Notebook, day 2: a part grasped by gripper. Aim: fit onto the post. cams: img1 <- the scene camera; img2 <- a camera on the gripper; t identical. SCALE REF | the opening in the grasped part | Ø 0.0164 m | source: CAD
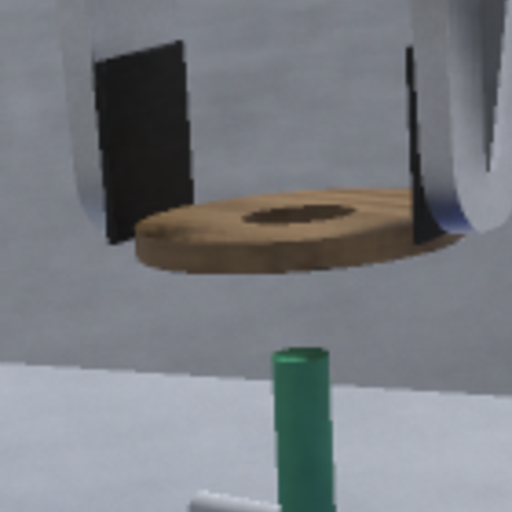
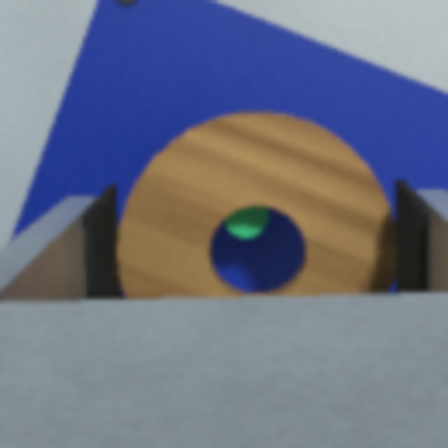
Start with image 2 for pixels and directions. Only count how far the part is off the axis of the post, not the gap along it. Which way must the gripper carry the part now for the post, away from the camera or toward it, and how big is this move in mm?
Toward the camera, 1.3 mm.

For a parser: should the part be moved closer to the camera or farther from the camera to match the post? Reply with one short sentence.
It should be moved closer to the camera.

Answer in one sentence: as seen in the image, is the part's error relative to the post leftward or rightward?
Its error is rightward.

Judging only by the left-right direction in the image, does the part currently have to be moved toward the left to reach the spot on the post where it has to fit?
Yes

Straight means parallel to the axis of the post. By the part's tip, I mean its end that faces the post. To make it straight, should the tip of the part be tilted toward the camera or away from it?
The tip should be tilted 3.9° toward the camera.

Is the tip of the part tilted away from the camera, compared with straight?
Yes

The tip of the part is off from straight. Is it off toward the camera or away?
away
